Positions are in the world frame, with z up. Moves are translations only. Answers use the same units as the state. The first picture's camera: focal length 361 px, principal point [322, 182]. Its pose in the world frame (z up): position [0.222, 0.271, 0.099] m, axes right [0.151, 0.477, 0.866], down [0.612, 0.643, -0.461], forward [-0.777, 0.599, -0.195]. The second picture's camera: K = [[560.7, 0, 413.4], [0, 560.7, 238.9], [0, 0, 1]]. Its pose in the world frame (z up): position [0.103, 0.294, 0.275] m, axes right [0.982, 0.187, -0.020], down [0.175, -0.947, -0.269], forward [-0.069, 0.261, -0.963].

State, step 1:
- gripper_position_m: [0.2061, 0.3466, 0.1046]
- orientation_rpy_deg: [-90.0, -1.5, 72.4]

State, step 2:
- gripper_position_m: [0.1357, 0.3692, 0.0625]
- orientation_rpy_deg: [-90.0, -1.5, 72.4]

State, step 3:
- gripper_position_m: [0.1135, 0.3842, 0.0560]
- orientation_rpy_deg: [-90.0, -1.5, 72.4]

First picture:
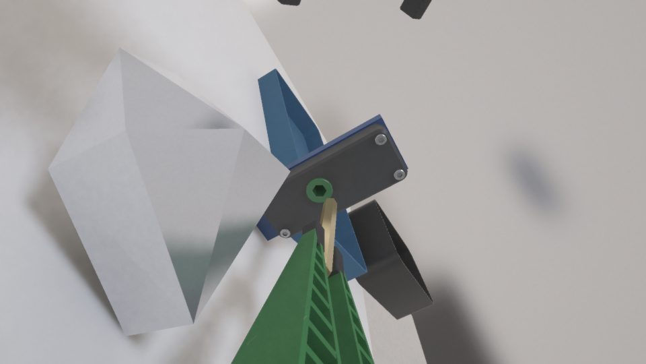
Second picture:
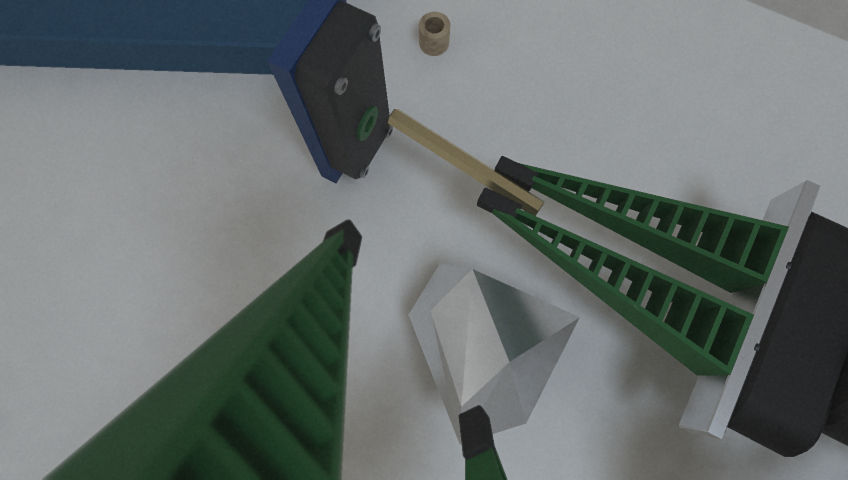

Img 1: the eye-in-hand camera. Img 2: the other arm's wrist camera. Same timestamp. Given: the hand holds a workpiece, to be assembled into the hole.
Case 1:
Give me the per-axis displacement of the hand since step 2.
[-0.0222, 0.0150, -0.0065]
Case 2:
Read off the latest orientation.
[-90.0, -1.5, 72.4]
